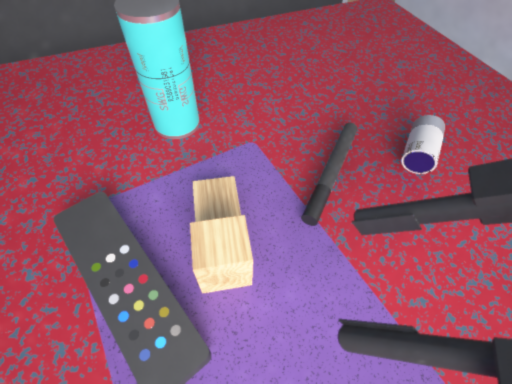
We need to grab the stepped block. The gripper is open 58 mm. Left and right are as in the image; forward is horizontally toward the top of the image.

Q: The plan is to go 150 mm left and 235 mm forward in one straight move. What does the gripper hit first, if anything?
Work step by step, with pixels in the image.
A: Path of the gripper's tip: (351, 272) to (162, 46)
Height above the table: 85 mm to 85 mm
After 255 mm, a finger hits the can at (151, 67).
Answer: The can
